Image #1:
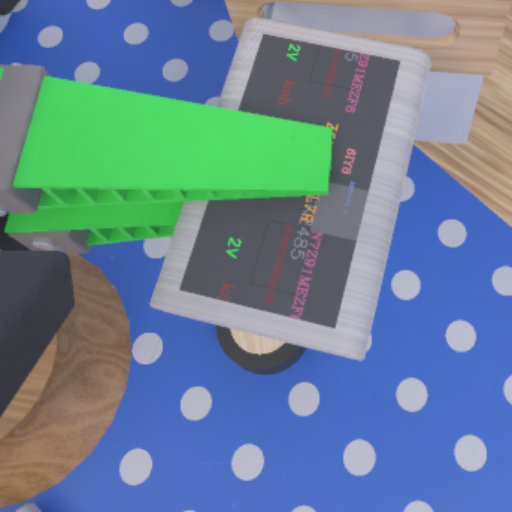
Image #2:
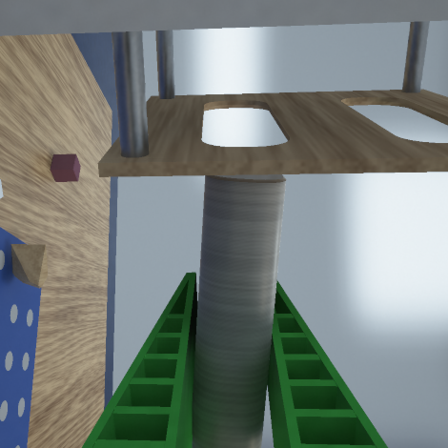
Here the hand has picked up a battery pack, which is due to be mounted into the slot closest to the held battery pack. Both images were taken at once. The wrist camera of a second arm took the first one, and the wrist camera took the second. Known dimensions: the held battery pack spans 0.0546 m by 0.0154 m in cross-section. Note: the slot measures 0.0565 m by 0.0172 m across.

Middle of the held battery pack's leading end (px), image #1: (338, 43)
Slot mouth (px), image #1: (357, 25)
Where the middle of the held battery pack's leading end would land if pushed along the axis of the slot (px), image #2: (241, 133)
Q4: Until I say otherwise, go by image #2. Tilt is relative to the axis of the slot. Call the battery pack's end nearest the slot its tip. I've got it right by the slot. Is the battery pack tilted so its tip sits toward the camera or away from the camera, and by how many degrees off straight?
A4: Tip away from the camera, 9°
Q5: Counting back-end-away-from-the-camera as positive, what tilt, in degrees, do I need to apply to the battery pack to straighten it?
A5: 9 degrees
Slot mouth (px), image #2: (239, 128)
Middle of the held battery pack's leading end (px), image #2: (241, 161)
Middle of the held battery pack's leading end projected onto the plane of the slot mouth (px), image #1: (340, 23)
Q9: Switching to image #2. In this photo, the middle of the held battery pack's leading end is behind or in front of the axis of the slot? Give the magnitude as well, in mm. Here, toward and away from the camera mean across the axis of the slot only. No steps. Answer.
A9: In front, 5.1 mm
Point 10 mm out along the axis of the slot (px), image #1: (354, 55)
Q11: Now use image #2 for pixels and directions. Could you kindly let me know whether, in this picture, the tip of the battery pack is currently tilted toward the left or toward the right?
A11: The tip is tilted toward the right.
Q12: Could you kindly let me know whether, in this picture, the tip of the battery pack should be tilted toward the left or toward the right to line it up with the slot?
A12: The tip should be tilted toward the left.
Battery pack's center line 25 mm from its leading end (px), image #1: (315, 123)
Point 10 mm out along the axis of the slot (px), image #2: (239, 169)
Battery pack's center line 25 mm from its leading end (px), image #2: (233, 264)
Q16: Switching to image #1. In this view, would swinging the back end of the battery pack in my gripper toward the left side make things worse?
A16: Yes
